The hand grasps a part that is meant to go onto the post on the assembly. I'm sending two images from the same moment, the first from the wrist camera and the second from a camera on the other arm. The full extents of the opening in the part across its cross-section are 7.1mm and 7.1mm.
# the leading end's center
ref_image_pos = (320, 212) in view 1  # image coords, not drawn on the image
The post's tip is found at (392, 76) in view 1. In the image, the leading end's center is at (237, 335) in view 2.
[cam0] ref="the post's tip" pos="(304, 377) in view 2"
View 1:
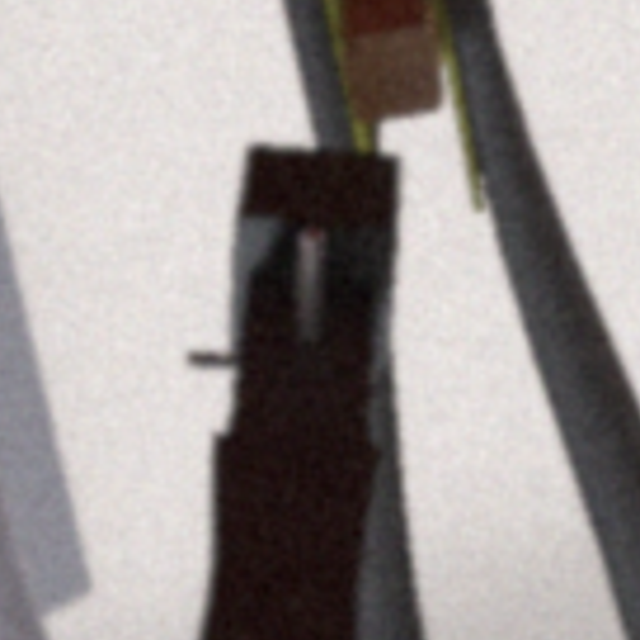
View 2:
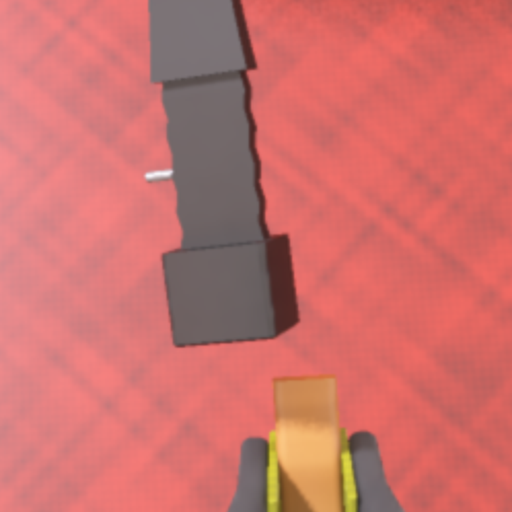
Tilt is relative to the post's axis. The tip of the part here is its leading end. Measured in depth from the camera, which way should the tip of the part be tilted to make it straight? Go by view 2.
Toward the camera

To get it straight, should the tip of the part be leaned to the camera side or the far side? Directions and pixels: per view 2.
Lean it 5° to the camera side.

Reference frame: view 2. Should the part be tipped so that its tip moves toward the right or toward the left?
Its tip should move toward the left.

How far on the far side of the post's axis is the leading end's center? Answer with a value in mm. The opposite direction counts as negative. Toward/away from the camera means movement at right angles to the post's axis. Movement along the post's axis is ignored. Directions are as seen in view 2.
-6.5

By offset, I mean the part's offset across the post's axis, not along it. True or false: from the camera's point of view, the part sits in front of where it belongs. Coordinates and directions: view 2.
True

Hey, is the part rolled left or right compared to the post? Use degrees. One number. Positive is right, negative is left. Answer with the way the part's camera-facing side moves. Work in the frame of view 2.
-14

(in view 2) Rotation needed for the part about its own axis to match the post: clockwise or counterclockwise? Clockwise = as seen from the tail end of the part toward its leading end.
counterclockwise

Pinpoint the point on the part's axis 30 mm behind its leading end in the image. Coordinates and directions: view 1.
(291, 514)

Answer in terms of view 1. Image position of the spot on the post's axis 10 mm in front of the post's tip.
(395, 142)

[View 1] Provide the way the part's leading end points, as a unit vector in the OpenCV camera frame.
[0.05, -0.39, 0.92]

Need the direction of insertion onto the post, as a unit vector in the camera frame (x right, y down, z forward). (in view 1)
[0.00, -0.30, 0.95]

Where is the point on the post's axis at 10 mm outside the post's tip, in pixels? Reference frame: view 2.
(298, 281)

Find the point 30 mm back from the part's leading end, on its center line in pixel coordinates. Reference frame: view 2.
(198, 36)

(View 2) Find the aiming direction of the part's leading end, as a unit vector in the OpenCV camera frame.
[0.13, 0.99, 0.07]

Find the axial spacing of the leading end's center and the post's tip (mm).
5.0 mm

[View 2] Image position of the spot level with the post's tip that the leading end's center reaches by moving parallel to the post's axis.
(241, 385)

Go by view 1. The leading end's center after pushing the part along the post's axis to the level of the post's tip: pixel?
(320, 178)

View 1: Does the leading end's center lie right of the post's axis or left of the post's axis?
left

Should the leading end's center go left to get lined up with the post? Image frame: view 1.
no

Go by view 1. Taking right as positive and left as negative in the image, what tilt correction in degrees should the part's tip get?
-3°

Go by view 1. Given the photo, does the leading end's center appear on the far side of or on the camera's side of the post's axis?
far side
